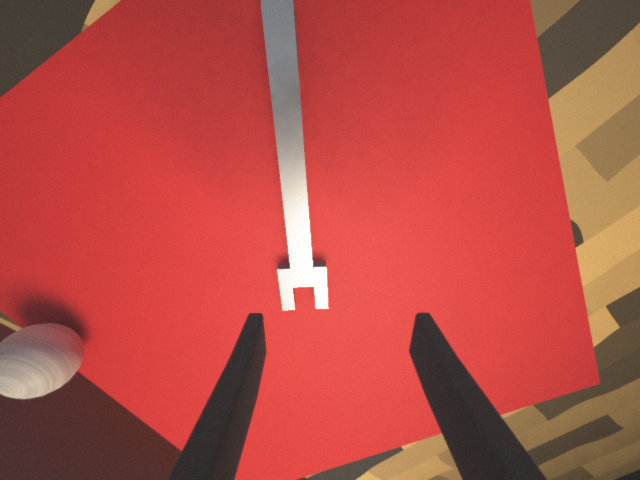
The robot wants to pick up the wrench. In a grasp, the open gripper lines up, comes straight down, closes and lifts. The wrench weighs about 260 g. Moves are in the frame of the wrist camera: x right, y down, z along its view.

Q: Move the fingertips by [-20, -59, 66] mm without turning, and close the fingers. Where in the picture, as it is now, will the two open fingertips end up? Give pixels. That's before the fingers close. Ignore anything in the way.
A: [253, 213] and [351, 213]

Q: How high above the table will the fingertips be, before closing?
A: 6 mm

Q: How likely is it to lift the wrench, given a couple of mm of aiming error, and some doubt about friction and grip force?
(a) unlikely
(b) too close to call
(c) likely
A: c

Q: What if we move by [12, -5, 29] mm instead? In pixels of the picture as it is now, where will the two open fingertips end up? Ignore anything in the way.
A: [298, 307] and [418, 307]

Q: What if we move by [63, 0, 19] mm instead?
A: [396, 322] and [523, 321]

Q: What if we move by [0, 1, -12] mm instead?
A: [259, 346] and [421, 345]

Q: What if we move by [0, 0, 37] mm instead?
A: [277, 313] and [391, 312]

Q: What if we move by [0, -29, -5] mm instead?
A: [262, 270] and [415, 270]

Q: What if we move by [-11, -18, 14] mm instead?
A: [248, 287] and [381, 287]

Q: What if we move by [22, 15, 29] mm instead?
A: [314, 344] and [435, 344]

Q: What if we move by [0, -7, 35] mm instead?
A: [276, 301] and [392, 301]
